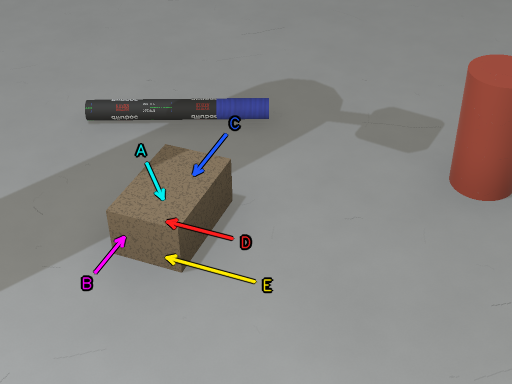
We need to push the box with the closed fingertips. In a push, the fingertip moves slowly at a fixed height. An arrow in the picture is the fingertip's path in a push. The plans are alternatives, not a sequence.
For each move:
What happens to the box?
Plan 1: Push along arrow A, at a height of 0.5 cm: It slides, and turns clockwise by about 10° (seen from above).
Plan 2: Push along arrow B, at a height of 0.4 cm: It slides, and turns clockwise by about 20° (seen from above).
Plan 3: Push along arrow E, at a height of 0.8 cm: It slides, and turns clockwise by about 20° (seen from above).
